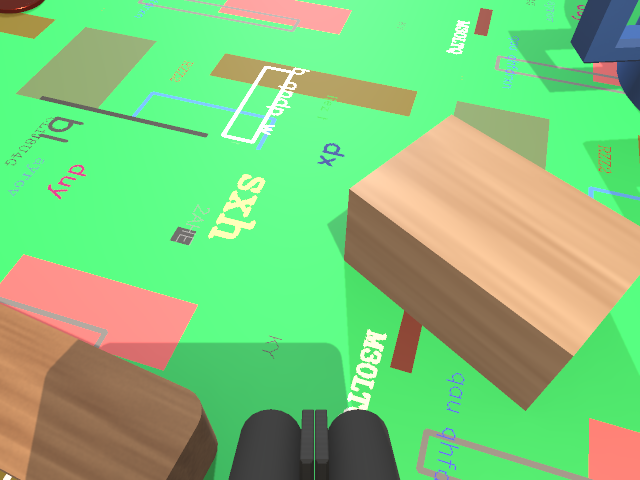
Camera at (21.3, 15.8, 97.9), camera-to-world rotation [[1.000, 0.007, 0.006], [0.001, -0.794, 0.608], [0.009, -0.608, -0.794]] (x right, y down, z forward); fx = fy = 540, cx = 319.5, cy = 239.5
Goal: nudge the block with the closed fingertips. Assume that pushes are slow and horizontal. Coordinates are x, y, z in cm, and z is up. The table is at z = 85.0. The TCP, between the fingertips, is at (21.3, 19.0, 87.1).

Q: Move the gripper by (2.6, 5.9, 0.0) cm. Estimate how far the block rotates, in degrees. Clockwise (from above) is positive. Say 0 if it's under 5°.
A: 30

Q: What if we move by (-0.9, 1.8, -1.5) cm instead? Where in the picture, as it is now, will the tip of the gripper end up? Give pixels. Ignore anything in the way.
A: (277, 384)

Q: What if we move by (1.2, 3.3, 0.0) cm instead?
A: (365, 298)

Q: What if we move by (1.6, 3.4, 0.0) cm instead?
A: (385, 294)

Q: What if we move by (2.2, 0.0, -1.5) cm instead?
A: (414, 466)
